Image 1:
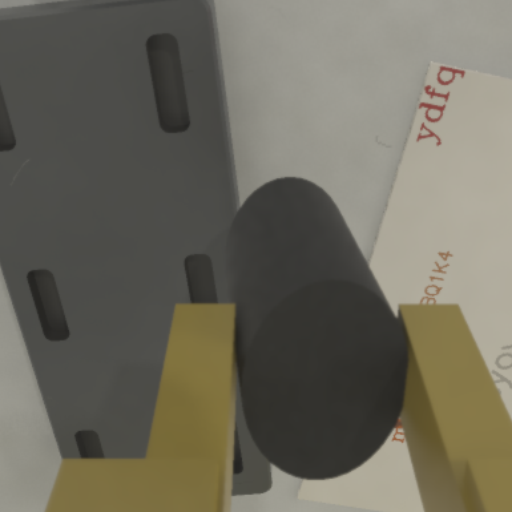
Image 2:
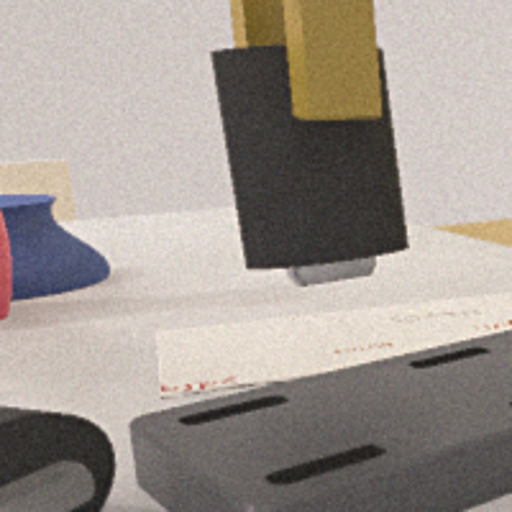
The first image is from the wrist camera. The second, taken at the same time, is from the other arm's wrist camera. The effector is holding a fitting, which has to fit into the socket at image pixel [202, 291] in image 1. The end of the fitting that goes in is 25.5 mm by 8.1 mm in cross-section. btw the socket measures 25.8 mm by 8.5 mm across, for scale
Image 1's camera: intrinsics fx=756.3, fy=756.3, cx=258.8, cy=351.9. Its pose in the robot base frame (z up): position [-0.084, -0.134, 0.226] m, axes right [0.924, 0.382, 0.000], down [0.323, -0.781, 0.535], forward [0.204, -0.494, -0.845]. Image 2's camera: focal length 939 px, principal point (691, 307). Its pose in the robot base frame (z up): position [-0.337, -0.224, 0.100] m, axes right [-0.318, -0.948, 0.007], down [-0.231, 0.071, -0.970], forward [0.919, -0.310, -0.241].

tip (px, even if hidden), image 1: (283, 253)
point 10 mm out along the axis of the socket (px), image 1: (200, 307)
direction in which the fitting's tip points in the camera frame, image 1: [-0.10, -0.51, 0.85]
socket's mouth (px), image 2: (450, 357)
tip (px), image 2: (334, 280)
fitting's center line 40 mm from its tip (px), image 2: (314, 143)
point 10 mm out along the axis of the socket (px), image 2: (448, 325)
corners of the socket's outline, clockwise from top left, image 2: (403, 363), (478, 345), (494, 351), (419, 369)
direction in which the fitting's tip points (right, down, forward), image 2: [0.07, 0.98, 0.19]
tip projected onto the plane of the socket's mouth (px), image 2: (340, 353)
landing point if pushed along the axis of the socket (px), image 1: (281, 220)
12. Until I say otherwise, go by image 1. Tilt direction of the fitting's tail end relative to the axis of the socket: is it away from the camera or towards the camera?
towards
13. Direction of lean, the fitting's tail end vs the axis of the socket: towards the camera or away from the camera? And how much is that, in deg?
towards, 2°
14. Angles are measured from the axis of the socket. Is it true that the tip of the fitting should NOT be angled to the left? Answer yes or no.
yes
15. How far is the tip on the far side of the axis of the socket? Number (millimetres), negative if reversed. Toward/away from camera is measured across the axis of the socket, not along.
-25.0
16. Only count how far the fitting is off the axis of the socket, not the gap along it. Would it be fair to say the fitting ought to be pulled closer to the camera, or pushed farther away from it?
pushed
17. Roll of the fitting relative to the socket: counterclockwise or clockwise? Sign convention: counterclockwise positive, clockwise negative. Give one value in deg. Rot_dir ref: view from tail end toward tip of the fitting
-6
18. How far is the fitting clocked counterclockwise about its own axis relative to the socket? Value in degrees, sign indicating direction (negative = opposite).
-6
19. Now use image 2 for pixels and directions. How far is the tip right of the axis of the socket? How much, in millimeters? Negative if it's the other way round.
-31.3
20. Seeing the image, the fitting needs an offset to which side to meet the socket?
The right
